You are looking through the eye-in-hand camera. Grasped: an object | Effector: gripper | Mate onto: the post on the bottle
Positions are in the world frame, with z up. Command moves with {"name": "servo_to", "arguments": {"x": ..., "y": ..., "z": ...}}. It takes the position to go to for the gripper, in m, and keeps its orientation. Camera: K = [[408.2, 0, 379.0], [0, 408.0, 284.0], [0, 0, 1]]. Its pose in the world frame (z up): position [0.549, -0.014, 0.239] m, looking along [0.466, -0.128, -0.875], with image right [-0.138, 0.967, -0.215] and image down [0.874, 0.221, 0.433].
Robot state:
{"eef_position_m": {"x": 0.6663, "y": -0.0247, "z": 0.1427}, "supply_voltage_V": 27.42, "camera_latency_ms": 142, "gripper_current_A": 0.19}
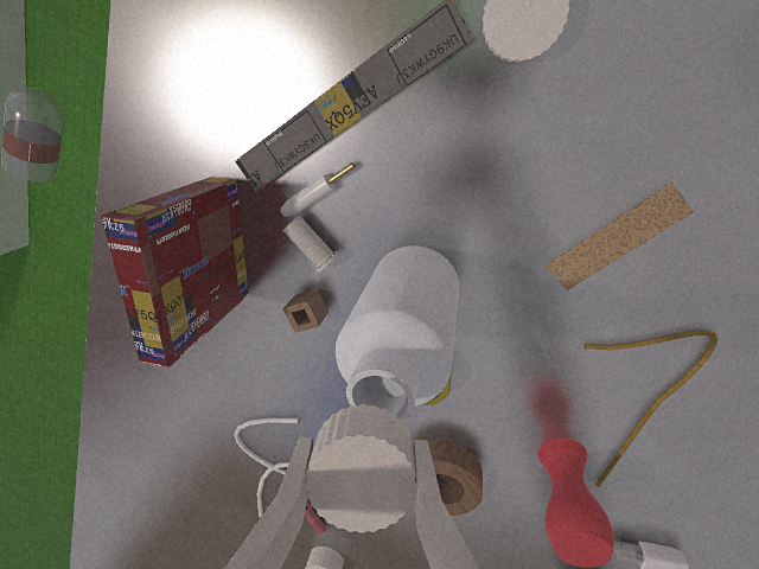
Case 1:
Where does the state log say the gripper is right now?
{"x": 0.6663, "y": -0.0247, "z": 0.1427}

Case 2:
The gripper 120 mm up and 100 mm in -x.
{"name": "servo_to", "arguments": {"x": 0.5663, "y": -0.0247, "z": 0.2627}}
